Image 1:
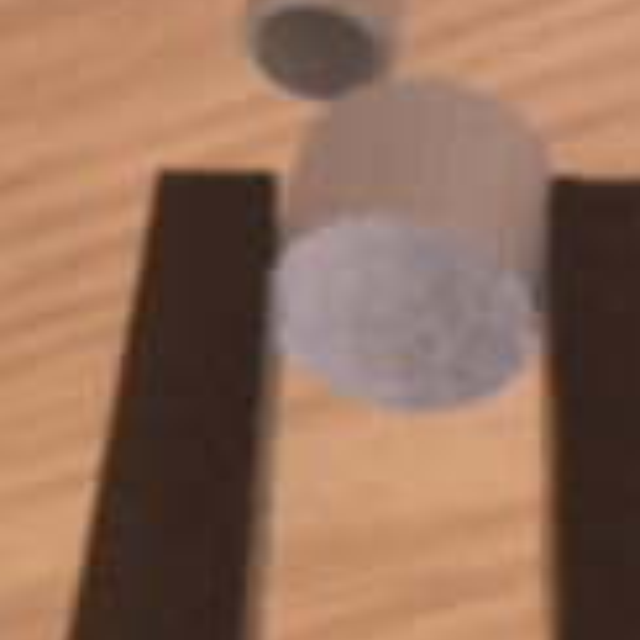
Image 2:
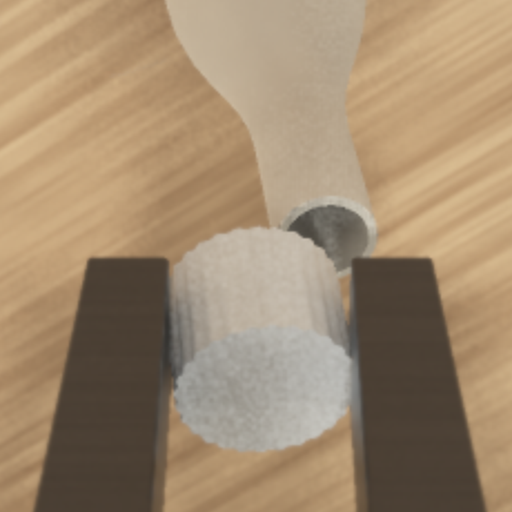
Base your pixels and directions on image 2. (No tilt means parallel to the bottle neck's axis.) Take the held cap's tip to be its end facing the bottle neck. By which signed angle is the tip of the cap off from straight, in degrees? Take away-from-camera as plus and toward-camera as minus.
-6°
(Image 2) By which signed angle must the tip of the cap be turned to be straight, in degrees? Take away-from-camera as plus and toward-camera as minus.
+6°
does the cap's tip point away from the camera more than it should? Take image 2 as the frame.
no
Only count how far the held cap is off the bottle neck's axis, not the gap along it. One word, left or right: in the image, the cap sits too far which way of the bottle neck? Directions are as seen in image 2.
left
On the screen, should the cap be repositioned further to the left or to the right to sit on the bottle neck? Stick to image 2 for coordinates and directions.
It should be repositioned further to the right.
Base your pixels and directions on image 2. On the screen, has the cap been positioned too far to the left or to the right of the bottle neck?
It has been positioned too far to the left.
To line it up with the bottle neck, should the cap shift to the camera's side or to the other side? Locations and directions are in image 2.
the other side
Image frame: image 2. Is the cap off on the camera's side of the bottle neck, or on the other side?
the camera's side
